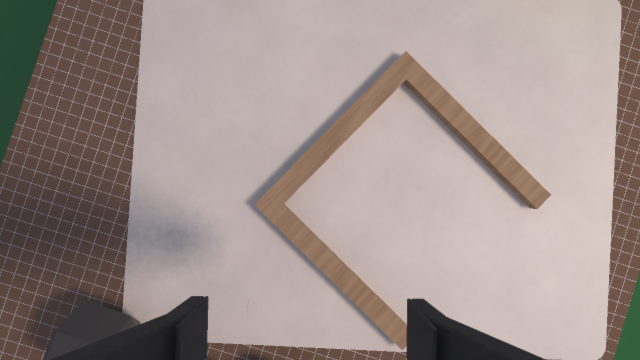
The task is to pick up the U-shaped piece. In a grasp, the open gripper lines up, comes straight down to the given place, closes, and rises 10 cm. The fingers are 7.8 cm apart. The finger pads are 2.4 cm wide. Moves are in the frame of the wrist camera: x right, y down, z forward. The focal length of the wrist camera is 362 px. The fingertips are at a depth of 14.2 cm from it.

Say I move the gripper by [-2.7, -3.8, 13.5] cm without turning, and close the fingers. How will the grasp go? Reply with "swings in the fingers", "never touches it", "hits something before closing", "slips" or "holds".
holds

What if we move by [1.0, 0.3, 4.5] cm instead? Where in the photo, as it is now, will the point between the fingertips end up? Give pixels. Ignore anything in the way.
[330, 298]

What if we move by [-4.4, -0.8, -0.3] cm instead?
[192, 310]
